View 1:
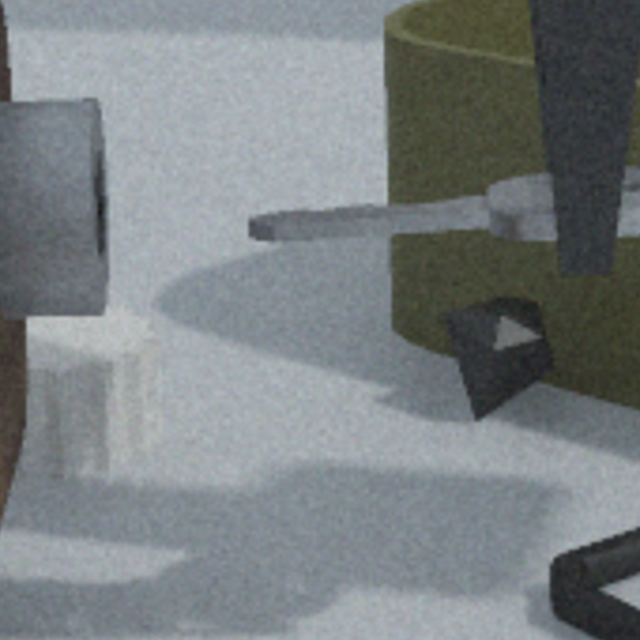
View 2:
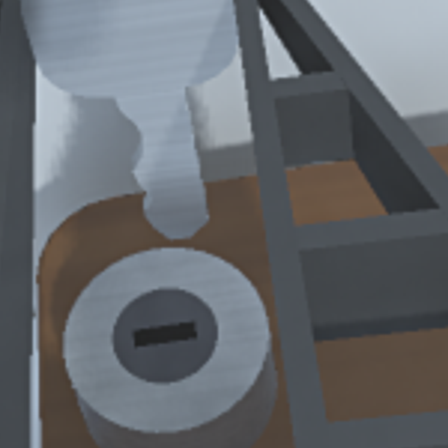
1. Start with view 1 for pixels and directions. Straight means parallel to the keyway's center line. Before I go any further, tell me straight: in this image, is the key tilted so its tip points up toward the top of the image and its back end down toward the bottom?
No
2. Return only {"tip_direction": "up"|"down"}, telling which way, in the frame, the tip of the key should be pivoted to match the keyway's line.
{"tip_direction": "up"}
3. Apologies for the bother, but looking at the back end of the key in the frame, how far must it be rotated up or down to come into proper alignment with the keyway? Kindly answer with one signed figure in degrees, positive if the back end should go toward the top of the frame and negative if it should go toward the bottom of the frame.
-2°
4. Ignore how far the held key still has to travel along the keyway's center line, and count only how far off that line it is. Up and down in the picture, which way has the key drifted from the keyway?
Down
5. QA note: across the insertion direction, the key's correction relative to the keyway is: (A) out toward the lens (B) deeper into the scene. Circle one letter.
B
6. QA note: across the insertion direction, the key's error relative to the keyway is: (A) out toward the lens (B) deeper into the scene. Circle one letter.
A
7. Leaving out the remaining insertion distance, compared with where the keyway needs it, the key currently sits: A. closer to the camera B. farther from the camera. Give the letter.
A
